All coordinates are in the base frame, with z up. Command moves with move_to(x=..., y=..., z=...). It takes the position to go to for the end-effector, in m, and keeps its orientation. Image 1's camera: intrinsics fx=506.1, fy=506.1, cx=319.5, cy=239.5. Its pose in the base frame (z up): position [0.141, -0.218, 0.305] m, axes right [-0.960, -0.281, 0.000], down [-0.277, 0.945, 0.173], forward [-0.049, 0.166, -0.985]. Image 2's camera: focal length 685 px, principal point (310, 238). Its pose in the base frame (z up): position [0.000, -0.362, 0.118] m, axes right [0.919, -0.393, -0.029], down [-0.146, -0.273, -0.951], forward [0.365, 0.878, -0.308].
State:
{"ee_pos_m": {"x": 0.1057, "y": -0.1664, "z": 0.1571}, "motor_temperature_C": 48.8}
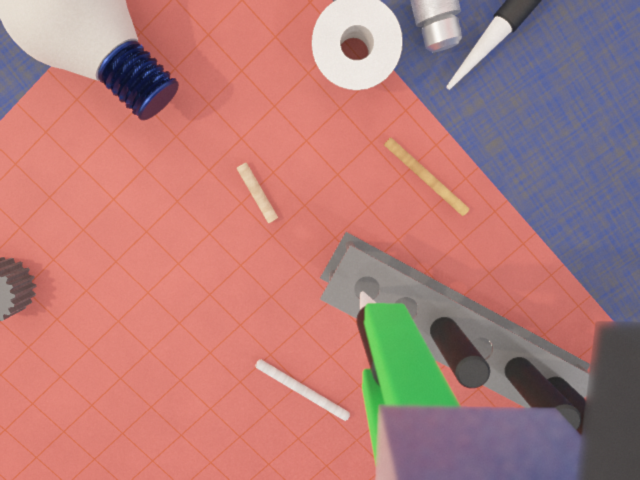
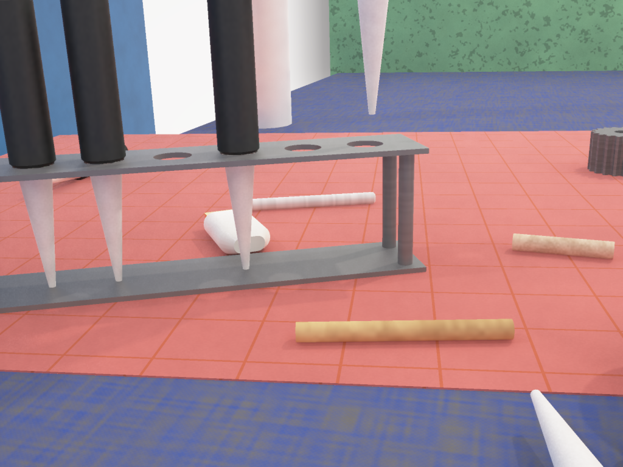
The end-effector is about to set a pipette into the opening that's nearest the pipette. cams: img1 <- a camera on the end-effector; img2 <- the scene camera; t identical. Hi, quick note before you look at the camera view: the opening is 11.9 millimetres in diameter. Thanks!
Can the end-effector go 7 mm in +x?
move_to(x=0.1127, y=-0.1664, z=0.1571)
